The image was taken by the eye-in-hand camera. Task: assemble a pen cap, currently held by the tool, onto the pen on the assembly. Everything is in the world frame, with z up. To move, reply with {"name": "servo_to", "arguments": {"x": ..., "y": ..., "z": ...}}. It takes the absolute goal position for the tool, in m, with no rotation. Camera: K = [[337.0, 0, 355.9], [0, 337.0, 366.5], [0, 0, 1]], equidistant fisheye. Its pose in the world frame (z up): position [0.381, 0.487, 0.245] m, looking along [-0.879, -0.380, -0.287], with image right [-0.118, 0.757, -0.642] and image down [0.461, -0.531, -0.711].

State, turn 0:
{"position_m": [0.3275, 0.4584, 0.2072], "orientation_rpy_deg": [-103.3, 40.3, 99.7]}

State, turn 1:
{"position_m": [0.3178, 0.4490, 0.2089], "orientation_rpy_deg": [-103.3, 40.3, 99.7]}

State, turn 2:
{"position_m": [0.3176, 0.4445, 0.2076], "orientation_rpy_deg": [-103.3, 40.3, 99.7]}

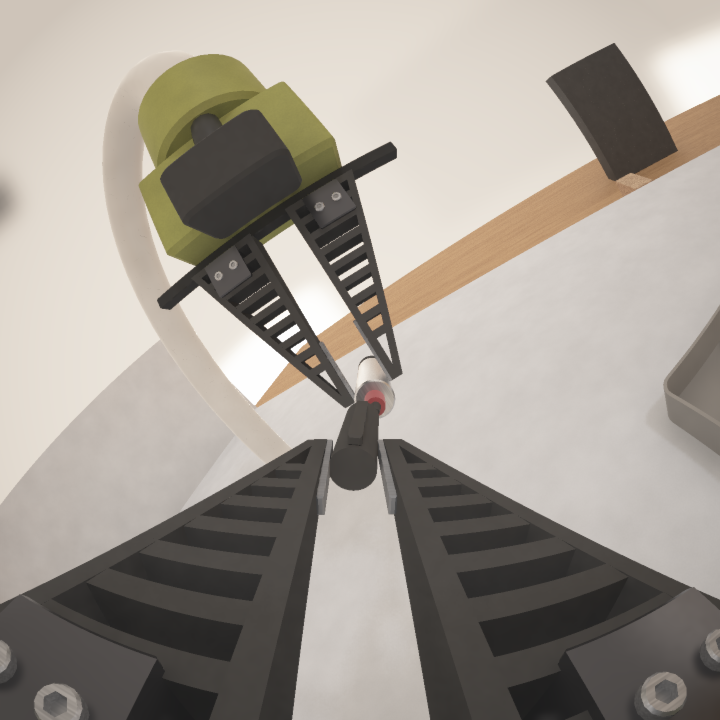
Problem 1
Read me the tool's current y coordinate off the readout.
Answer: 0.4445
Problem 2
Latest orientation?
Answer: [-103.3, 40.3, 99.7]
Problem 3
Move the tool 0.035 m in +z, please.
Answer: {"name": "servo_to", "arguments": {"x": 0.3176, "y": 0.4445, "z": 0.2426}}
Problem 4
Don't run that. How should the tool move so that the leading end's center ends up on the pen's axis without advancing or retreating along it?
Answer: {"name": "servo_to", "arguments": {"x": 0.3168, "y": 0.4486, "z": 0.2059}}
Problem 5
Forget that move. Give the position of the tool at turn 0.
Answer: [0.3275, 0.4584, 0.2072]
